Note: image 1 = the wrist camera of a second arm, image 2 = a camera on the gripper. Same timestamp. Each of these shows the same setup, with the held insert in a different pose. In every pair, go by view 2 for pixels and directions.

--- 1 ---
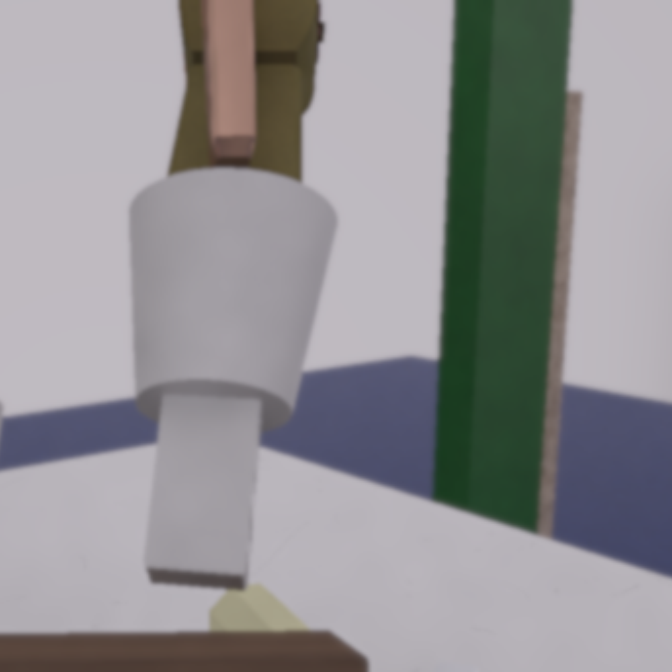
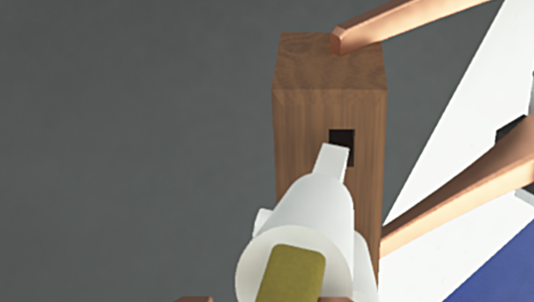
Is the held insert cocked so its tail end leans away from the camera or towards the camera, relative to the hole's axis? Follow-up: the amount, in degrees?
towards, 8°
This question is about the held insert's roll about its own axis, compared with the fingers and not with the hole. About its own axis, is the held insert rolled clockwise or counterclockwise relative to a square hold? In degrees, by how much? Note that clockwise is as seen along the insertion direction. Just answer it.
clockwise, 9°
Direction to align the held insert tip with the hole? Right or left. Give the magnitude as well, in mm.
right, 2 mm
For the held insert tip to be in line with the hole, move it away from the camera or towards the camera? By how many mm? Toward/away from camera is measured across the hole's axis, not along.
0 mm
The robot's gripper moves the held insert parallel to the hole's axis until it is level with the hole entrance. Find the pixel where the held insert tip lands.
[333, 149]

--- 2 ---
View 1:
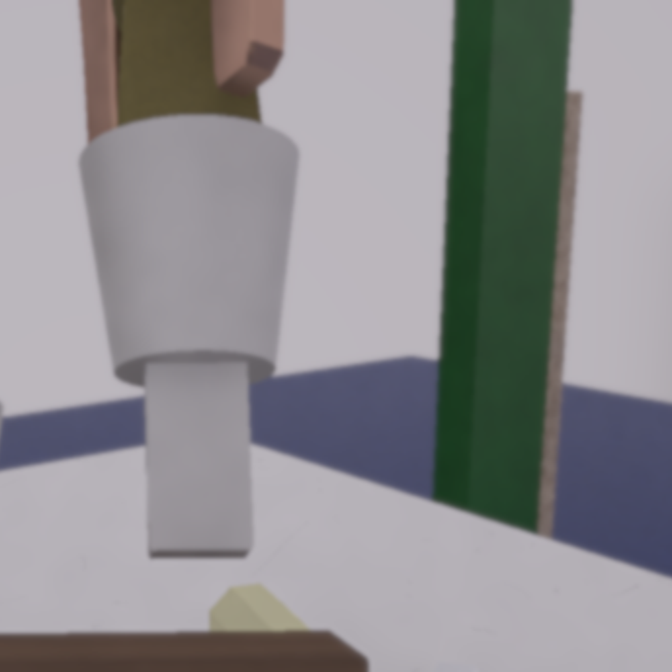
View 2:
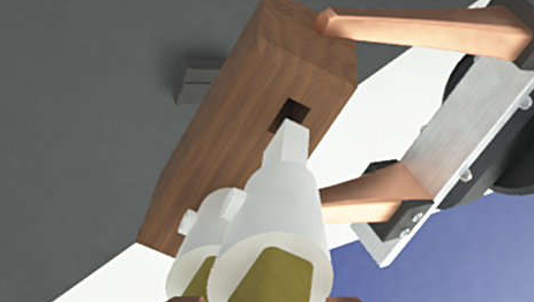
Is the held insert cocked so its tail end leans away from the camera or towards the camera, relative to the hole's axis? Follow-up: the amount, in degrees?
0°
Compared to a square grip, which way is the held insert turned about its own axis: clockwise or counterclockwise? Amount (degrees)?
clockwise, 30°
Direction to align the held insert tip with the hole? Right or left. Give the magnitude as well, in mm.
0 mm
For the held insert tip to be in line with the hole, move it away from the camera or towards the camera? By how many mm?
0 mm
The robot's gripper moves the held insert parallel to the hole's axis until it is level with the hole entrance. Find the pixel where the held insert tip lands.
[288, 119]

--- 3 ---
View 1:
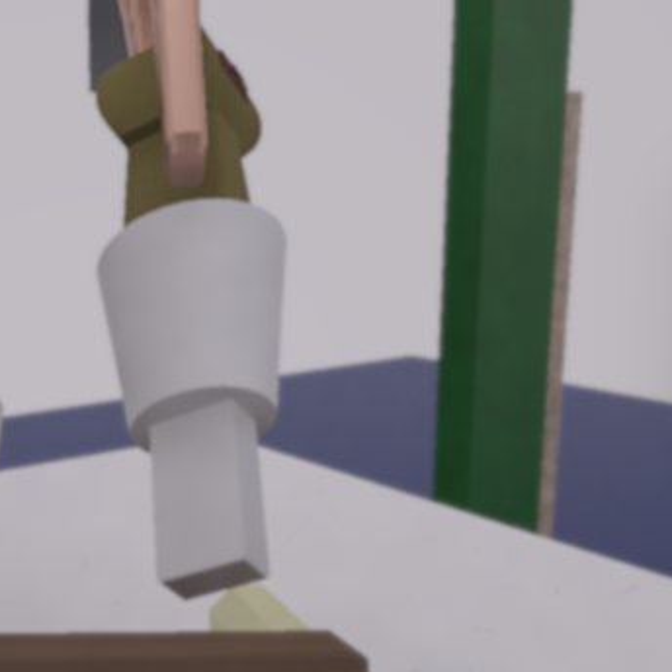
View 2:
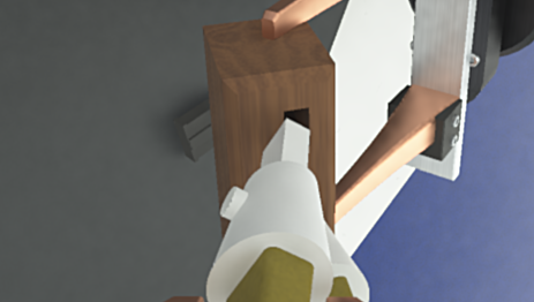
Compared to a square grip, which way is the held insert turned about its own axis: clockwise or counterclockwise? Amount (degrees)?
clockwise, 32°
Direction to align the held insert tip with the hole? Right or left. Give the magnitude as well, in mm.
right, 3 mm
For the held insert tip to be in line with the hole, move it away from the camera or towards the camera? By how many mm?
away, 3 mm
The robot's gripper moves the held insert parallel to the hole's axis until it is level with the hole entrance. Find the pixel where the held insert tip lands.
[279, 125]

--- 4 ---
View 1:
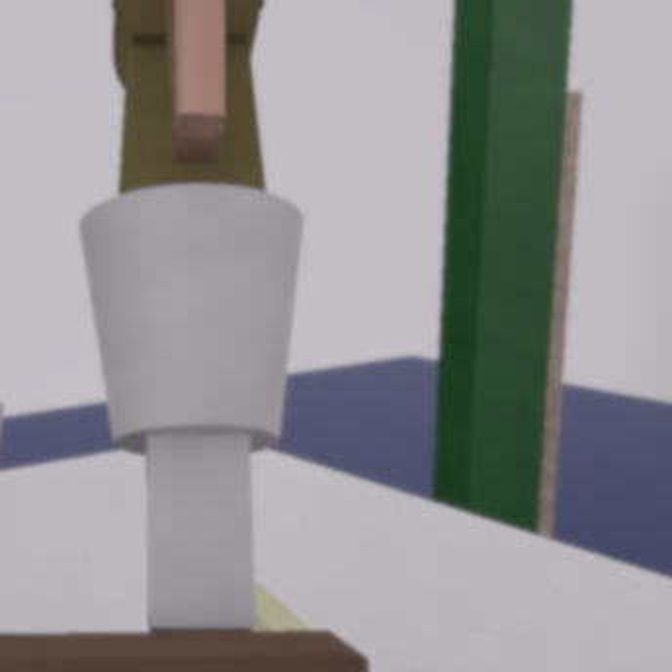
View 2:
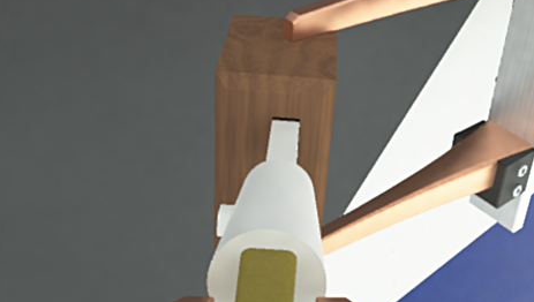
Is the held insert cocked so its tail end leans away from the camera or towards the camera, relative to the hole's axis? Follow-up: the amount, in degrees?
0°
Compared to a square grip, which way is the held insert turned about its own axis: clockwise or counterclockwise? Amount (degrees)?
clockwise, 5°
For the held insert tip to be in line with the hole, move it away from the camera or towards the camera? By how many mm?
0 mm
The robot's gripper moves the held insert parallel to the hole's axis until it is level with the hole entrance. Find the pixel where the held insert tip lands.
[285, 138]

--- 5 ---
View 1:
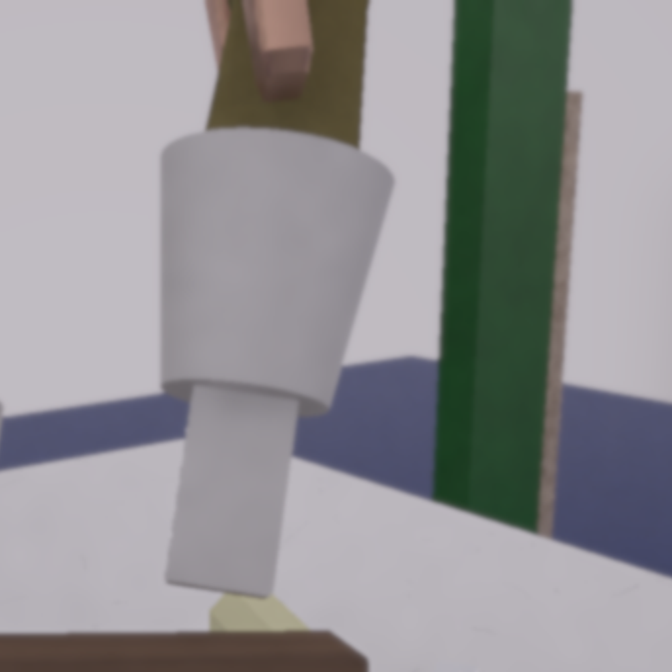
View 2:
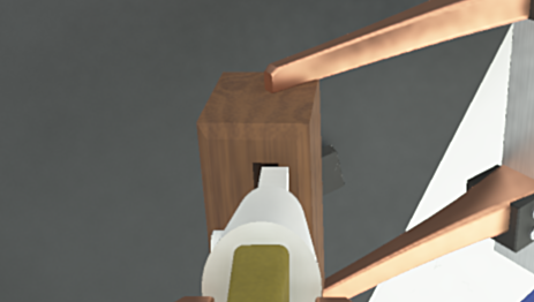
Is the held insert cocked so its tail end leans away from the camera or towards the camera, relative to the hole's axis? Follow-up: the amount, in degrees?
towards, 10°
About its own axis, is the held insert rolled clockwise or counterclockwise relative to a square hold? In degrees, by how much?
0°
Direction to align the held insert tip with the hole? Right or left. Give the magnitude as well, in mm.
left, 2 mm
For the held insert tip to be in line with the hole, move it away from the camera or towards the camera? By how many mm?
away, 2 mm
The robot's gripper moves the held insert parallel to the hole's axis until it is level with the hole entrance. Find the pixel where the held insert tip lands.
[277, 177]
